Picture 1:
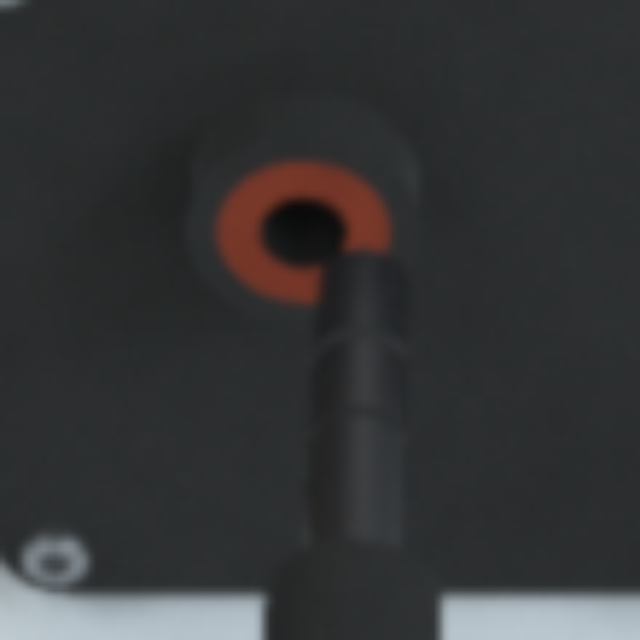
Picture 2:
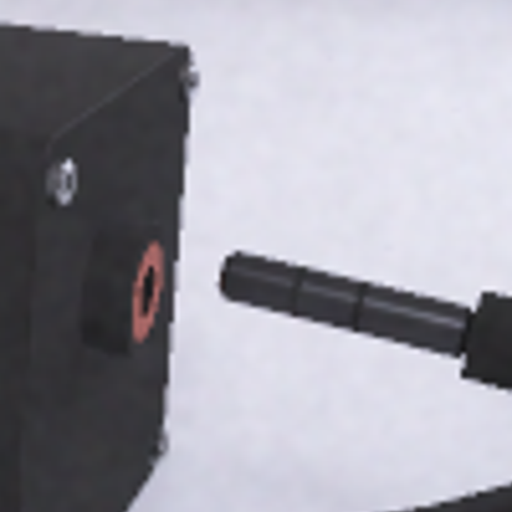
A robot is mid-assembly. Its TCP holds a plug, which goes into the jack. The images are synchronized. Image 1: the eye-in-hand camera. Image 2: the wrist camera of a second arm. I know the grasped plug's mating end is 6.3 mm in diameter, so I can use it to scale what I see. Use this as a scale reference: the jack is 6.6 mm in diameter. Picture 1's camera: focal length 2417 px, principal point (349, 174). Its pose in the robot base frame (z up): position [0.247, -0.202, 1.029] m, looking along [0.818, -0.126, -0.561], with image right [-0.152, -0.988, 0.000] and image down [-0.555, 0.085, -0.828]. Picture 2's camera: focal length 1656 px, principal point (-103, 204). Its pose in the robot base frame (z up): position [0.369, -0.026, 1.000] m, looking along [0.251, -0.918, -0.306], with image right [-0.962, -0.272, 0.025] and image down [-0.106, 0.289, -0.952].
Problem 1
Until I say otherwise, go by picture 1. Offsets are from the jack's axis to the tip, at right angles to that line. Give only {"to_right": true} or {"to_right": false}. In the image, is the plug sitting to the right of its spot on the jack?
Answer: {"to_right": true}
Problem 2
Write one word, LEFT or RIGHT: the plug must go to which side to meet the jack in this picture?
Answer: LEFT
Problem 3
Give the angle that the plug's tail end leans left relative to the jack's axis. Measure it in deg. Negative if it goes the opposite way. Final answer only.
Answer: 1
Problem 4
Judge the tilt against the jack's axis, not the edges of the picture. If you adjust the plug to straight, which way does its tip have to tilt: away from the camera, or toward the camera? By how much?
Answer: Away from the camera, 4 degrees
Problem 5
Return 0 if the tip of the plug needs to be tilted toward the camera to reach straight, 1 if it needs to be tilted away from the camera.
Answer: 1
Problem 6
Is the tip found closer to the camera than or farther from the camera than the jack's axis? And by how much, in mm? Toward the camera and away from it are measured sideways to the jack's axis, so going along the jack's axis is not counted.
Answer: Closer, 2.5 mm
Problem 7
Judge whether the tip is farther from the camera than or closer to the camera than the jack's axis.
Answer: Closer
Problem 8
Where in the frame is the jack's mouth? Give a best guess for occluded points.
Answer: (303, 233)
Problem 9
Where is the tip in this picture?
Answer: (363, 274)
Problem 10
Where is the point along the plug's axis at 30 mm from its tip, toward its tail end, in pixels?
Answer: (353, 601)
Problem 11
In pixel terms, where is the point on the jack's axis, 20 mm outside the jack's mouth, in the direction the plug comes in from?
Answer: (298, 409)
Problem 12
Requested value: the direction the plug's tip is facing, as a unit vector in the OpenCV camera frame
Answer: [0.03, -0.62, 0.79]
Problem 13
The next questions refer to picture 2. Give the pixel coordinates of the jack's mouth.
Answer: (147, 291)
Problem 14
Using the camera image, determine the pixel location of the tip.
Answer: (223, 273)
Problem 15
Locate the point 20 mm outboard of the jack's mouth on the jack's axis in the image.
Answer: (308, 319)
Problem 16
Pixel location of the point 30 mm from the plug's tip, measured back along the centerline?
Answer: (472, 334)
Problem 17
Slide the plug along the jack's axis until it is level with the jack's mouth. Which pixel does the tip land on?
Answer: (158, 262)
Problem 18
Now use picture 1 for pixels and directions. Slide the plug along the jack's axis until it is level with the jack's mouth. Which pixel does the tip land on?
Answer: (362, 205)
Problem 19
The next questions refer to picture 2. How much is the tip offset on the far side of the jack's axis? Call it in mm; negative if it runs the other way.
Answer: 3.2
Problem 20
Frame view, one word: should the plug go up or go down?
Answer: down
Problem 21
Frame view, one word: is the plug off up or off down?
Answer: up
